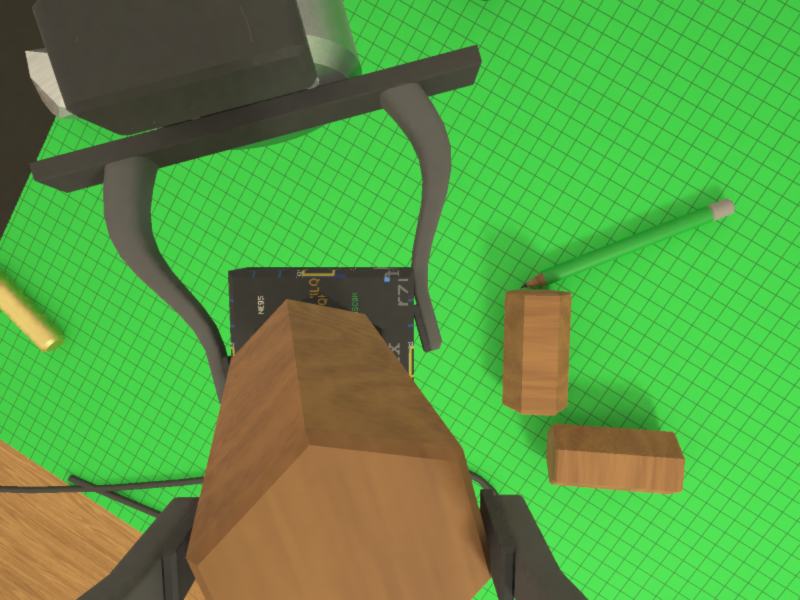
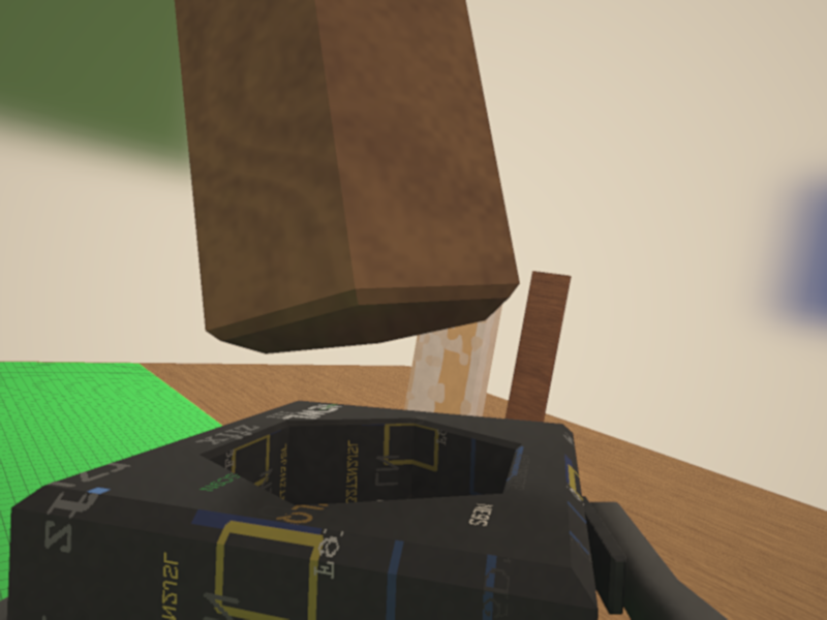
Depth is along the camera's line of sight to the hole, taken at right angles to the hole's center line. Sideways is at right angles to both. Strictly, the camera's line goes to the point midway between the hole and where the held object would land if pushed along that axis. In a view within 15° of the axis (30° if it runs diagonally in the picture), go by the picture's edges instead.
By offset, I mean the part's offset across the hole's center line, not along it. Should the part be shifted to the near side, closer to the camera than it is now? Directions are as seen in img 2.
No

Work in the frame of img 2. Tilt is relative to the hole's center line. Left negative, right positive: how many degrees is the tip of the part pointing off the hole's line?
10°

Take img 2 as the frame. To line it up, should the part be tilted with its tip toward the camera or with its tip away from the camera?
Tilt it 10° with its tip away from the camera.

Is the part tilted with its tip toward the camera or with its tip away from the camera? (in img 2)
It's tilted 10° with its tip toward the camera.

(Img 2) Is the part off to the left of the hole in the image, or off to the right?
It's off to the left.
